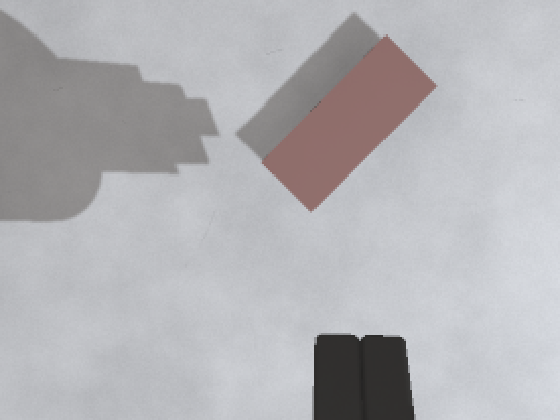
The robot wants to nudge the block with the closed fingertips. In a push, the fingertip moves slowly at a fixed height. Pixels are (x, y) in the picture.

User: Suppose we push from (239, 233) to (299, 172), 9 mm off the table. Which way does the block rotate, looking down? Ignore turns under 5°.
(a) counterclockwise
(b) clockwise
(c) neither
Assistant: c
